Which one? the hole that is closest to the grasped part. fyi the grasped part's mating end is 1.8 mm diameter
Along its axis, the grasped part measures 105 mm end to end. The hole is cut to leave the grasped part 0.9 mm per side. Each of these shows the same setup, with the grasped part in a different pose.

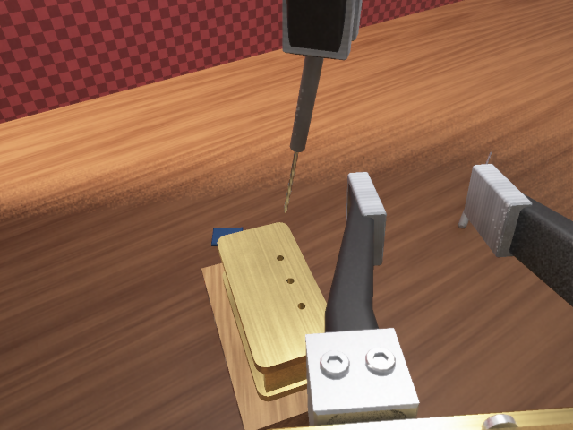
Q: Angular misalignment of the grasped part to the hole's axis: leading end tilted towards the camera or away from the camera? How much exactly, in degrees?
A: Away, 8 deg
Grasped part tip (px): (284, 212)
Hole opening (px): (280, 258)
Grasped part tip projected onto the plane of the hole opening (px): (285, 261)
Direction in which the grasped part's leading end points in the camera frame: [-0.12, 0.61, 0.78]
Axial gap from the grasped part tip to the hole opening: 34 mm

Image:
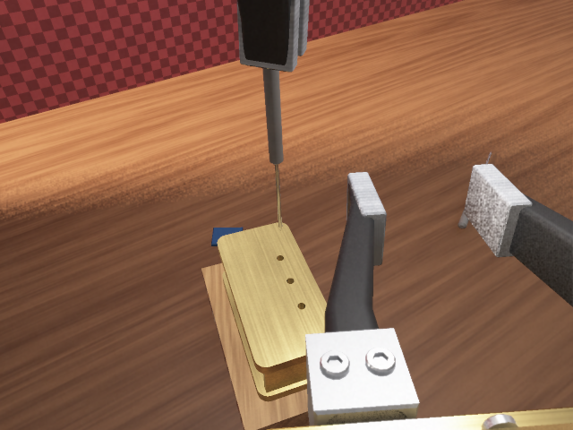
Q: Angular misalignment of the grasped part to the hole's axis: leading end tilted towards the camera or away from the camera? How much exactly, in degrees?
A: Towards, 2 deg
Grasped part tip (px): (280, 230)
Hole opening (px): (280, 258)
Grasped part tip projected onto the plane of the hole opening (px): (280, 256)
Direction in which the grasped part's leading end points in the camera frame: [0.04, 0.75, 0.66]
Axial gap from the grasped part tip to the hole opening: 20 mm
